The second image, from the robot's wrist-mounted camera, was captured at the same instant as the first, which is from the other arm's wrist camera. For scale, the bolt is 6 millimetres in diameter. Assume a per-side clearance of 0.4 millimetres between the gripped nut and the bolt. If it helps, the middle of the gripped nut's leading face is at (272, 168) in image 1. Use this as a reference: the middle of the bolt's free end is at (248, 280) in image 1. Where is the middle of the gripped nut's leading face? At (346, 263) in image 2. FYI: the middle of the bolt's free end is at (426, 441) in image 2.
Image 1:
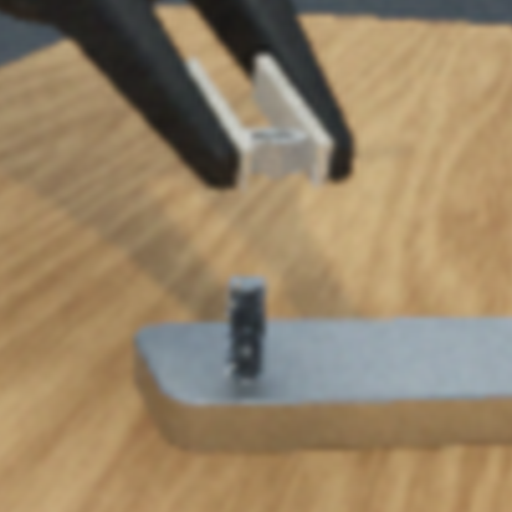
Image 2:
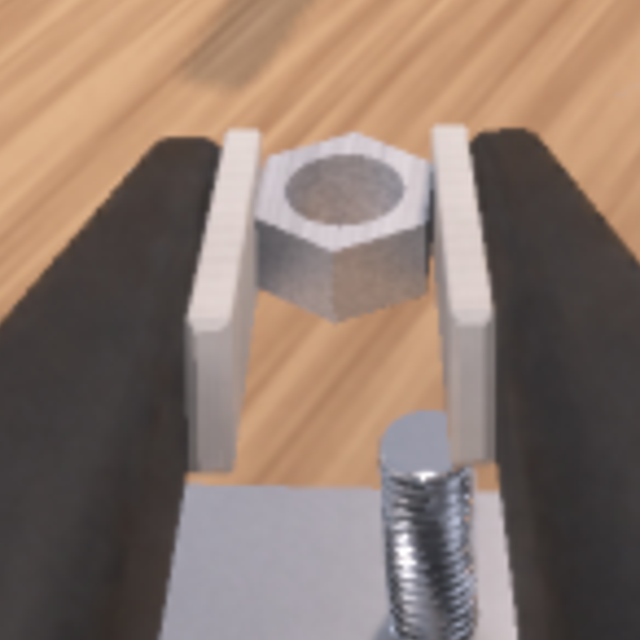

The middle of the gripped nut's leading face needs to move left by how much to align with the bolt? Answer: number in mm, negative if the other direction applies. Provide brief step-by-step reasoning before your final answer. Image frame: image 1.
Bottom at (272, 168), bolt at (248, 280)
Gap along the axis ≈ 16.2 mm
Pushed straight on, it lands at (267, 273)
Its miss has a component of 18.6 px right
Scale that way ≈ 6.69 px/mm
Offset = 18.6 / 6.69 = 2.8 mm
Final answer: 2.8
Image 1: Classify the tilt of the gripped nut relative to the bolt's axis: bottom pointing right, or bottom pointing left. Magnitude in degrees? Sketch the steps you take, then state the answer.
Bottom at (272, 168)
10 mm back along its center line: (273, 102)
If it were straight, that would be at (274, 102)
The difference has a component of 1.8 px left
At about 6.77 px/mm, that's 1.8 / 6.77 = 0.3 mm
Its back end leans asin(0.3 / 10) = 2° that way, so its bottom points right
Final answer: right, 2°
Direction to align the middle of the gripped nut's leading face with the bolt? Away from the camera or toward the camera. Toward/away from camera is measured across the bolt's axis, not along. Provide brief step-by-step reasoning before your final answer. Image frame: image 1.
Image 1: bottom at (272, 168), bolt at (248, 280)
Image 2: bottom at (346, 263), bolt at (426, 441)
Let g be the gap along the axis, d the offset away from image 1's camera, and s the offset to the right in image 1
s ≈ 2.8 mm
In image 1 it looks 16.7 mm out along the axis: 0.97 g + 0.26 d = 16.7
In image 2 it looks 9.8 mm out along the axis: 0.74 g - 0.63 d + 0.24 s = 9.8
Solving: g = 16.0 mm, d = 4.4 mm
Final answer: toward
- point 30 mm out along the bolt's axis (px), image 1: (256, 80)
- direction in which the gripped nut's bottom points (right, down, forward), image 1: [0.00, 0.98, 0.21]
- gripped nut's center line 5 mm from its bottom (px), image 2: (344, 190)
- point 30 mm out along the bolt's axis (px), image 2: (407, 23)
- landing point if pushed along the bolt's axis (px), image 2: (359, 481)
